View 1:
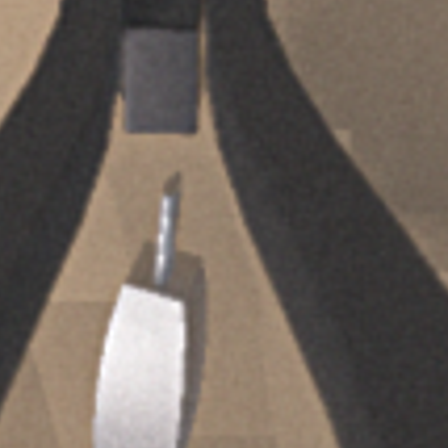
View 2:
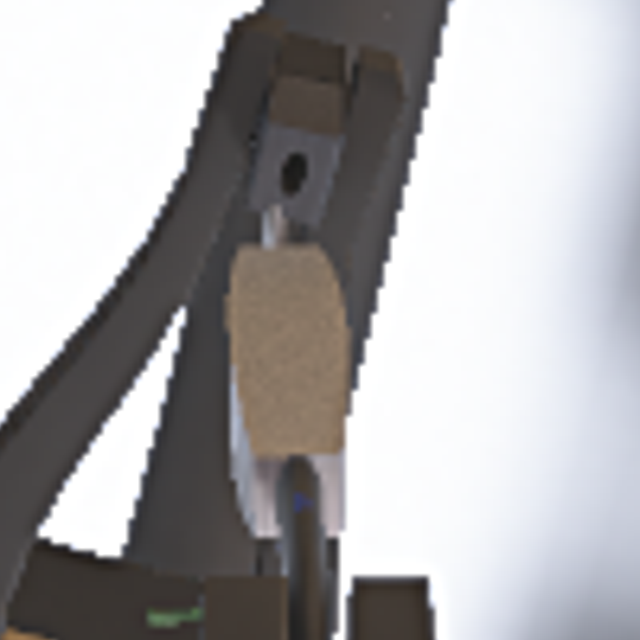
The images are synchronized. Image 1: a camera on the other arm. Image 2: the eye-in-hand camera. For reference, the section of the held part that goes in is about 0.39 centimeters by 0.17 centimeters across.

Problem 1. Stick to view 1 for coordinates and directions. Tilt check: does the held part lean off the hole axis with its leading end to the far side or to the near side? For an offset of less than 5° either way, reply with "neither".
neither

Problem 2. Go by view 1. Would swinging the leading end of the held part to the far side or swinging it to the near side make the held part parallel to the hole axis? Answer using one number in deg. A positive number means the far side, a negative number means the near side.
0

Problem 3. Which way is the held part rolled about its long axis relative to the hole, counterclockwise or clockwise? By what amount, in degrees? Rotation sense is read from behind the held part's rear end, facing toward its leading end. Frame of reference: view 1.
Can't tell exactly from this view: somewhere between 9° counterclockwise and 47° counterclockwise. I'd look again from closer, or from another side.

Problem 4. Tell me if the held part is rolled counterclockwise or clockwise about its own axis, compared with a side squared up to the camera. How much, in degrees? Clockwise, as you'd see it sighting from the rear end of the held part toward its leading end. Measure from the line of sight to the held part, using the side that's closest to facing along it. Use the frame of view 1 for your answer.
Unclear from this view: probably between 7° counterclockwise and 46° counterclockwise. I'd look again from closer, or from another side.

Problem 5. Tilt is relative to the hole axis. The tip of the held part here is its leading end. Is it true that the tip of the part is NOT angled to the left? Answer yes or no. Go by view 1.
yes

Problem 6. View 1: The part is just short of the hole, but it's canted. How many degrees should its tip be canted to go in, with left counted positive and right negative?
+5°

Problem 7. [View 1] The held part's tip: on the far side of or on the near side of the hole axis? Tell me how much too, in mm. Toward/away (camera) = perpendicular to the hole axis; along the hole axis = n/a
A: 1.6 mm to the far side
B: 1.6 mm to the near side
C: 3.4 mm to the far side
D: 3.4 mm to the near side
B

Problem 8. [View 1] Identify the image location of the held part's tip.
(173, 184)

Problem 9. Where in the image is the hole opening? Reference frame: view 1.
(163, 105)

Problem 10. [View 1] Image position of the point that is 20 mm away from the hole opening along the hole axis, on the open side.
(163, 268)

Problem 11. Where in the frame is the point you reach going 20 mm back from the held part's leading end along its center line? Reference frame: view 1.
(156, 342)

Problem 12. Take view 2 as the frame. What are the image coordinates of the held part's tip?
(274, 224)

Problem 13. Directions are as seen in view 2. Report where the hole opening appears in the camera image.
(293, 174)

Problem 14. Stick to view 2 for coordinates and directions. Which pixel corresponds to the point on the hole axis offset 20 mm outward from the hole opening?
(285, 273)

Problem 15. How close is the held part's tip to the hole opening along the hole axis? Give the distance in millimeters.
8.0 mm

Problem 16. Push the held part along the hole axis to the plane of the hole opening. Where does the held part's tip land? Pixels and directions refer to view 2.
(278, 186)

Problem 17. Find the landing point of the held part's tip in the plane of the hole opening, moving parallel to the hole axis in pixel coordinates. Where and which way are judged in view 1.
(173, 116)

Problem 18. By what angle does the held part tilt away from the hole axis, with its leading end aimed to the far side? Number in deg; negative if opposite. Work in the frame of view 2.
-1
